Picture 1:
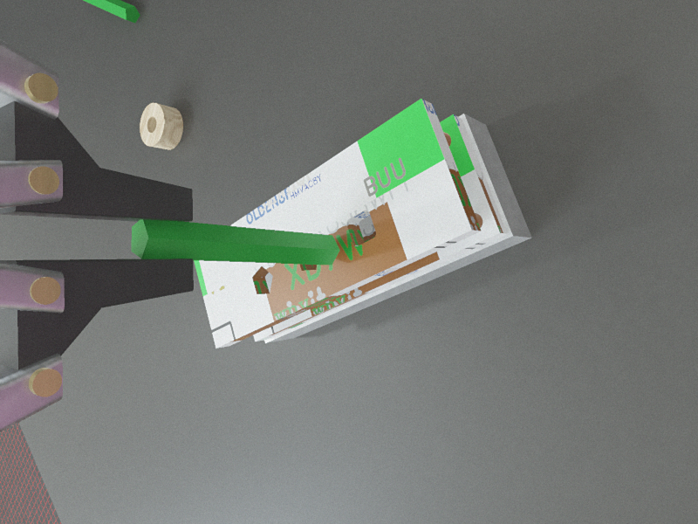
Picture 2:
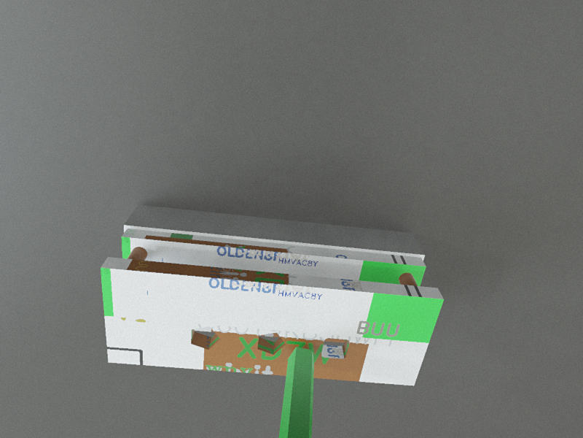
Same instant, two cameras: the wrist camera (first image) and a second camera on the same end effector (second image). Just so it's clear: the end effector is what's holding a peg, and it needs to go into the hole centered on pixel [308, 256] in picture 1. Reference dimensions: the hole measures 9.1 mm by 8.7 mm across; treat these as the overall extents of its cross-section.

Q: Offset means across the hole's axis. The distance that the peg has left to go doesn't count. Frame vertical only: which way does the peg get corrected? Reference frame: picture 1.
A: Toward the bottom

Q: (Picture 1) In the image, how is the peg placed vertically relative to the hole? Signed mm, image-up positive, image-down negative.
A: +1.9 mm

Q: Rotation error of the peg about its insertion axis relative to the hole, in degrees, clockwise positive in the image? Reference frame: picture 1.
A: +21.7

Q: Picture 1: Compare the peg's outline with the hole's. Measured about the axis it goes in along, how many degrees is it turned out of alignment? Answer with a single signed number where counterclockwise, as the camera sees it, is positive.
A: -21.7 degrees

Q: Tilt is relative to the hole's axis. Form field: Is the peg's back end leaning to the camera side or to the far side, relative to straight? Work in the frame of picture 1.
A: The back end leans 7.2° to the far side.

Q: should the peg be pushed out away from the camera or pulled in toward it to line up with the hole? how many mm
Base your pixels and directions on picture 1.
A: pushed out away from the camera, 10.1 mm

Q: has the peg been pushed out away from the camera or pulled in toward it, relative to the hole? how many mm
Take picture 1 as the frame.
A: pulled in toward the camera, 10.1 mm

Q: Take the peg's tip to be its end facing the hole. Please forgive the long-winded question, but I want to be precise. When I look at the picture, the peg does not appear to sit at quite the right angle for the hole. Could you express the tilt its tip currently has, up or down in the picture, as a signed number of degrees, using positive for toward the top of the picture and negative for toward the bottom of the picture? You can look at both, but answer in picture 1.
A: -1.9°
